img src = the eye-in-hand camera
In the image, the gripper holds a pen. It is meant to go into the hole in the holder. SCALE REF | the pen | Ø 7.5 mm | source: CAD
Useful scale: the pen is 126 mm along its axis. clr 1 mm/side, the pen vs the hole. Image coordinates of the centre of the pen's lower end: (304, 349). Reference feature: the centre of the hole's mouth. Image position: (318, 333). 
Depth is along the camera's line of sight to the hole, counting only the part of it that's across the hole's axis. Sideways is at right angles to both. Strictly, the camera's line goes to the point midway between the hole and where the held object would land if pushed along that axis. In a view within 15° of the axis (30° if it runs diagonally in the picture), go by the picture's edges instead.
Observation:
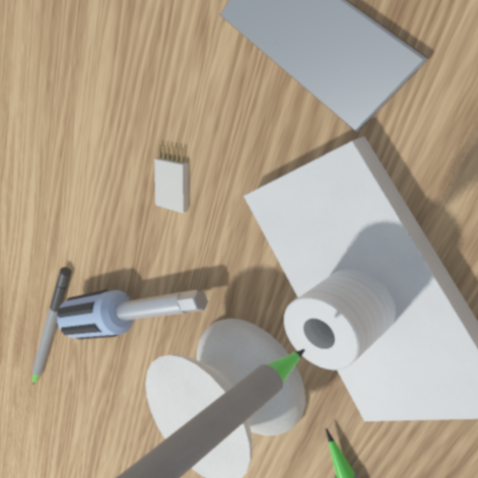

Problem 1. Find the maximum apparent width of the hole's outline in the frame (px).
37 px
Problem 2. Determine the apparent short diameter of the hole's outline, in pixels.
25 px
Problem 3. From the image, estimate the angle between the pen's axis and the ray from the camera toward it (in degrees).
41.4°
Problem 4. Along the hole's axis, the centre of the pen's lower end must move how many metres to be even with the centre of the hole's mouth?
0.0102 m
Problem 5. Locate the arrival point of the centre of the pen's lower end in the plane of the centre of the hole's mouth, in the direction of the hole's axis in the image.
(321, 335)
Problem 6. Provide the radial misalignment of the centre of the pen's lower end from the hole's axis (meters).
0.0009 m
